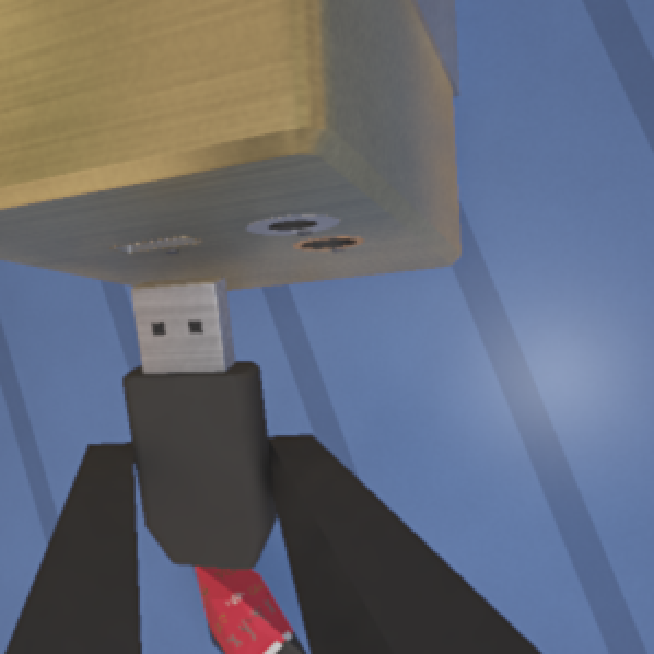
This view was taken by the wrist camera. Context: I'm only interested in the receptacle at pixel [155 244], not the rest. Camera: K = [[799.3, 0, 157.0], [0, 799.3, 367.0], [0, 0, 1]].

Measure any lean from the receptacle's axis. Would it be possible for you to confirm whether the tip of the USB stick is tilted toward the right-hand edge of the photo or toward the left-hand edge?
It is tilted toward the left-hand edge.

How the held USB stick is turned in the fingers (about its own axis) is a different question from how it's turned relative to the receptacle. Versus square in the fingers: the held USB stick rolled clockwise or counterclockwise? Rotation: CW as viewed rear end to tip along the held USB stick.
Counterclockwise

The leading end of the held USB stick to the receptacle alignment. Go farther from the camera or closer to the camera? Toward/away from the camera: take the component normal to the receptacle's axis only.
Farther

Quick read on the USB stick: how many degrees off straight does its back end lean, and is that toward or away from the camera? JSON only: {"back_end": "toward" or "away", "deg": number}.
{"back_end": "away", "deg": 17}

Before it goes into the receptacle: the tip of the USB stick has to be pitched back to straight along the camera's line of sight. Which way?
Away from the lens

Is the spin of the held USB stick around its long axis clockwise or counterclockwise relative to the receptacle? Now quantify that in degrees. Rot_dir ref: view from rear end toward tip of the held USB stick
3 degrees clockwise
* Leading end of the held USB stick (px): (177, 281)
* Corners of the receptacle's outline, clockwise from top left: (110, 247), (186, 236), (201, 242), (128, 252)
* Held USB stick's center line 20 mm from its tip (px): (196, 424)
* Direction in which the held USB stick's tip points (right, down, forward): [-0.14, -0.96, -0.25]
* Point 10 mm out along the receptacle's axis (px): (158, 311)
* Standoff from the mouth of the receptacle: 8 mm
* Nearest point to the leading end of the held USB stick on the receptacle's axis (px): (158, 295)
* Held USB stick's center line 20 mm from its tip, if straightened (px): (184, 433)
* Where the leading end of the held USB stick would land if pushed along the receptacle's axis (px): (175, 224)
